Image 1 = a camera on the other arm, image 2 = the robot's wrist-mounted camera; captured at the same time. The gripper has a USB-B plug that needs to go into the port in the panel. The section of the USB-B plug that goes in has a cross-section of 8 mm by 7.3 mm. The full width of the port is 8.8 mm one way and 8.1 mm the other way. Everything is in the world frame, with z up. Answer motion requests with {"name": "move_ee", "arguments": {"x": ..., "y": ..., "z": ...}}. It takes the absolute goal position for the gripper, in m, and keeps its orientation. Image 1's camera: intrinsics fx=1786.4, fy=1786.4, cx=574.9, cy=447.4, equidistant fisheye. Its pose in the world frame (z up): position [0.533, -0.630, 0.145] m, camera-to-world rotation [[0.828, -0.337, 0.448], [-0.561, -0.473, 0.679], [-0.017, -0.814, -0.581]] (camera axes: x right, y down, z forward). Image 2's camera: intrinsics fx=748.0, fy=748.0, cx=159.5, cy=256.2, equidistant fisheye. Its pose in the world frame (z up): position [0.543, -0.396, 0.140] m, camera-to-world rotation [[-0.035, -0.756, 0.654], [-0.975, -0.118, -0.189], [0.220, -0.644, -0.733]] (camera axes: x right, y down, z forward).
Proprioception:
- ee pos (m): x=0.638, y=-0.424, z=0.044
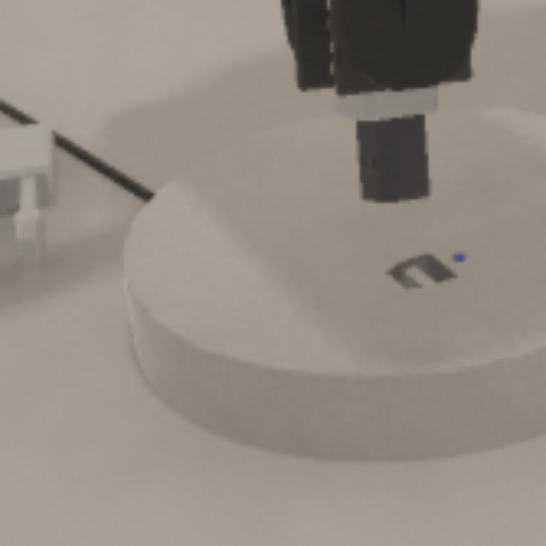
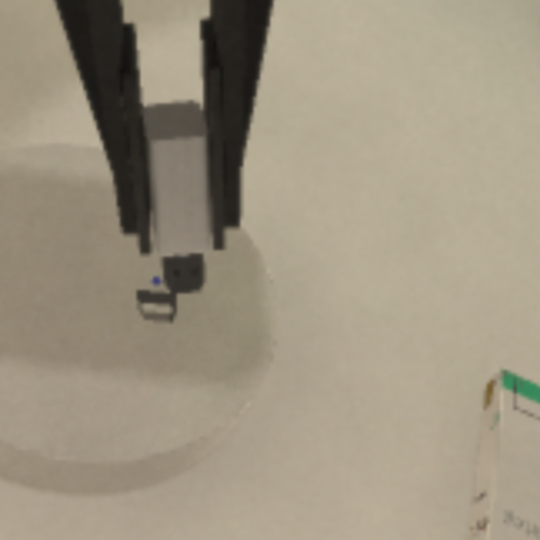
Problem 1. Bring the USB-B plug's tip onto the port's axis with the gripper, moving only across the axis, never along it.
{"name": "move_ee", "arguments": {"x": 0.642, "y": -0.422, "z": 0.044}}
